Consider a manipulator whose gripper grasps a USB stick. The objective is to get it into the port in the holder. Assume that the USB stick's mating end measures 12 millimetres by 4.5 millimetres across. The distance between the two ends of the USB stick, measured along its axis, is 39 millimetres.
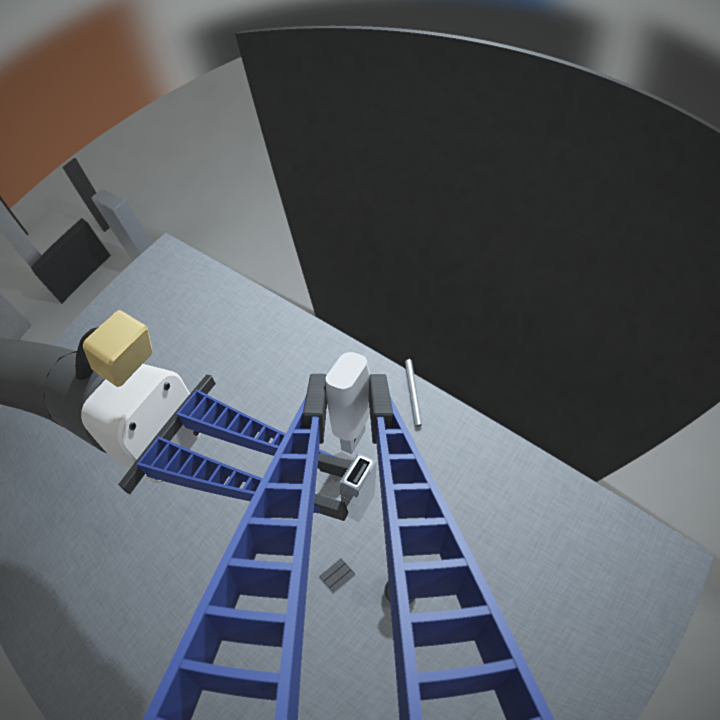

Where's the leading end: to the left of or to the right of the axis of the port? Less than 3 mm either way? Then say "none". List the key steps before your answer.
Leading end at (353, 440), port at (358, 471)
Gap along the axis ≈ 20.5 mm
Pushed straight in, it lands at (354, 466)
Its miss has a component of 4.1 px to the left
Scale that way ≈ 2.4 px/mm
Offset = 4.1 / 2.4 = 1.7 mm
Answer: none
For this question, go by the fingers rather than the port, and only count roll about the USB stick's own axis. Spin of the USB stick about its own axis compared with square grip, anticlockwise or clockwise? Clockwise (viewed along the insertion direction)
Clockwise
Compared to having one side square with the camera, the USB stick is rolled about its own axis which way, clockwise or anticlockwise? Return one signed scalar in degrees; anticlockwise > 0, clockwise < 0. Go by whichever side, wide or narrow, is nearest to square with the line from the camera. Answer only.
-32
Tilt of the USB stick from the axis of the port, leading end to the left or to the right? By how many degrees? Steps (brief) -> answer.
Leading end at (353, 440)
30 mm back along its center line: (348, 388)
If it were straight, that would be at (352, 388)
The difference has a component of 4.0 px to the left
At about 3.16 px/mm, that's 4.0 / 3.16 = 1.3 mm
Its tail end leans asin(1.3 / 30) = 2° that way, so its leading end points to the right
Answer: Right, 2 deg
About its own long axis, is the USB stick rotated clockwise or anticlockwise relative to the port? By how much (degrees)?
Anticlockwise, 1 deg
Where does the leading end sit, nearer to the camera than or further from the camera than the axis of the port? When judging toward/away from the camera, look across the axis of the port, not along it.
Further
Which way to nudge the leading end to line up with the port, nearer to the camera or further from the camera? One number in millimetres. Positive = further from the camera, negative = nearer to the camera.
-2.2
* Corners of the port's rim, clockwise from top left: (360, 457), (371, 462), (356, 485), (345, 480)
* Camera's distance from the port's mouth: 16.4 cm
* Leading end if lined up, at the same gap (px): (358, 445)
